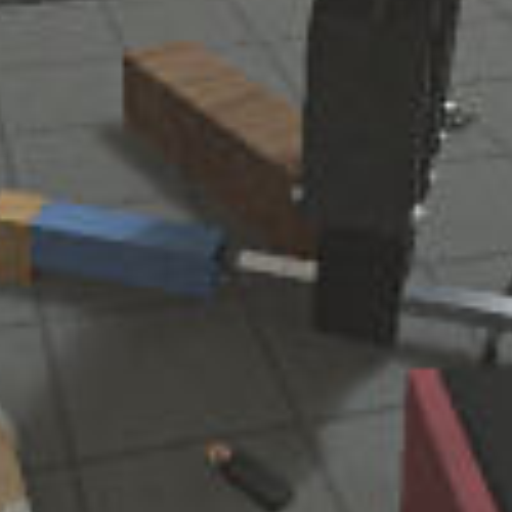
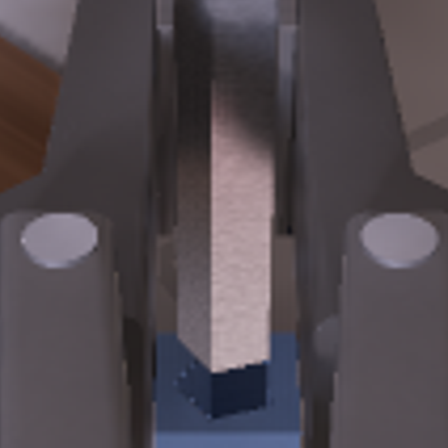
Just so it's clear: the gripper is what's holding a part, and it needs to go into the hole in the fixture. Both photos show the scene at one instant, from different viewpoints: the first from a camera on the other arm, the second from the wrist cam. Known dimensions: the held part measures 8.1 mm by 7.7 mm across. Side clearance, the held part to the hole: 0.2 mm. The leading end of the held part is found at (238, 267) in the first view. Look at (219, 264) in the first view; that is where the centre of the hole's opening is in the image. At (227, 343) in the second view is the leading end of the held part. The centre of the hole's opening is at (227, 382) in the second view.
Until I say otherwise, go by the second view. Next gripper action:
It's lined up and straight, so slide it straight in.
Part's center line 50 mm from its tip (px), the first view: (445, 303)
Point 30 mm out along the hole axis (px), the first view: (340, 285)
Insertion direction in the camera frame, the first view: [-0.95, -0.11, 0.28]
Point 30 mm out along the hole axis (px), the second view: (228, 114)
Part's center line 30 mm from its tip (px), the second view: (229, 68)
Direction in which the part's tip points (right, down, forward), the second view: [0.00, 0.83, 0.56]
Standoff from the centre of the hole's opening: 4.8 mm
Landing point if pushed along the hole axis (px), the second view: (226, 382)
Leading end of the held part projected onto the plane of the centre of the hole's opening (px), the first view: (219, 263)
